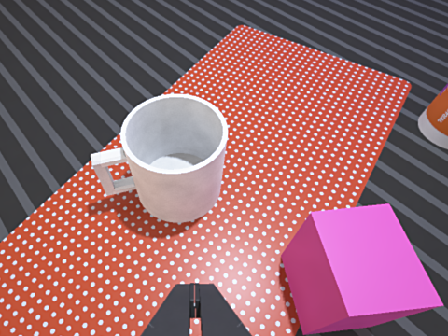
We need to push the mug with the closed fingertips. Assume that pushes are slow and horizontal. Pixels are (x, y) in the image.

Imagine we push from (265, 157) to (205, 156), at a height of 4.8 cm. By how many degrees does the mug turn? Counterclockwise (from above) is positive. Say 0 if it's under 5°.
0
